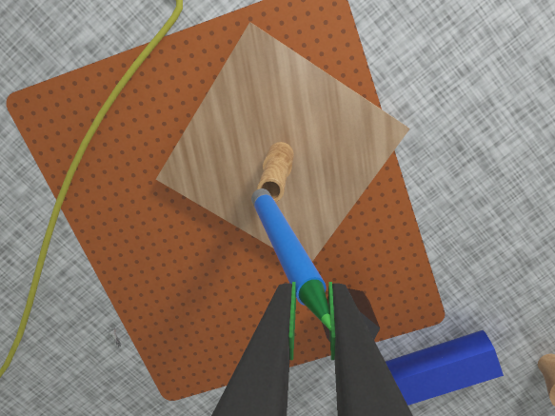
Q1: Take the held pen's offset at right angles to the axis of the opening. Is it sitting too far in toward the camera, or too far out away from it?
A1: Too far out away from it
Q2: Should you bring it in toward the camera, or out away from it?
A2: In toward the camera
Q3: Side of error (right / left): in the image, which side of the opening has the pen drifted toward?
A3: Left
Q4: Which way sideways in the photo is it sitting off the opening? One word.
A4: left
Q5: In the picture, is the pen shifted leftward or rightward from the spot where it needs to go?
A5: It's shifted leftward.
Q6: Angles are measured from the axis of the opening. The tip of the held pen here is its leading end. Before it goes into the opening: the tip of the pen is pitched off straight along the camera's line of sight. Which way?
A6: Away from the lens
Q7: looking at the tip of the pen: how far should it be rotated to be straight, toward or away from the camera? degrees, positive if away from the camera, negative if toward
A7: -7°
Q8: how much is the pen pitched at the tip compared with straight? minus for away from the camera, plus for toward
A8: -7°
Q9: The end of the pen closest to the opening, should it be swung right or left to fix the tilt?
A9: It should be swung right.
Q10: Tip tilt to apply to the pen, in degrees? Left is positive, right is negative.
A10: -19°
